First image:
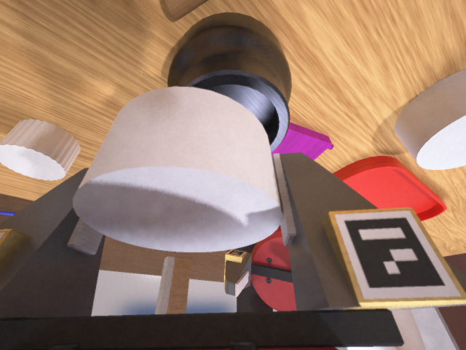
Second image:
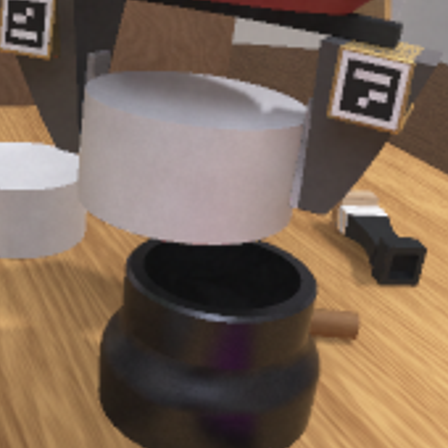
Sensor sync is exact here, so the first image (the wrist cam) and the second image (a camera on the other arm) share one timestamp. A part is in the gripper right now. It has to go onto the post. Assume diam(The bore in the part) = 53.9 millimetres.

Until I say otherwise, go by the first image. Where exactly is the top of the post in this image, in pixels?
(230, 130)
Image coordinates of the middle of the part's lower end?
(195, 156)
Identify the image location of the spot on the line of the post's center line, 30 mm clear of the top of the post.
(231, 186)
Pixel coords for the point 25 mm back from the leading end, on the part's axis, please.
(187, 215)
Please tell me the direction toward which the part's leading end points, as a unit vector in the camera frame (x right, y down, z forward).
[-0.02, -0.80, 0.60]
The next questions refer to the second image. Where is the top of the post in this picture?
(222, 269)
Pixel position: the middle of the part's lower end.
(184, 198)
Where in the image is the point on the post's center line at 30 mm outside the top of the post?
(238, 165)
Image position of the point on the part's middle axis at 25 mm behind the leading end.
(196, 109)
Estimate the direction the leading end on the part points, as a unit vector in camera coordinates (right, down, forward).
[-0.18, 0.90, 0.40]
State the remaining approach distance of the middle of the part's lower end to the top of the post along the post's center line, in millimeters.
16 mm
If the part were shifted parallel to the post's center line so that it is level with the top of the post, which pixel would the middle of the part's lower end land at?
(178, 252)
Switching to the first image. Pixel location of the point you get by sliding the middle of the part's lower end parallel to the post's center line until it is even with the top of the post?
(198, 129)
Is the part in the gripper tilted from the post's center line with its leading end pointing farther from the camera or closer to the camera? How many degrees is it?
0°
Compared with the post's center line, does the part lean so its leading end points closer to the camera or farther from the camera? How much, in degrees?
0°
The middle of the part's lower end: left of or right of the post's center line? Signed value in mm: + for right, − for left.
-14
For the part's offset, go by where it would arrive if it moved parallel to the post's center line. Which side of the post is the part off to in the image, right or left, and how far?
Left, 14 mm
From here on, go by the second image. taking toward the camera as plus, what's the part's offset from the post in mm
-7 mm
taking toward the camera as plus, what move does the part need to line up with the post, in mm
+7 mm
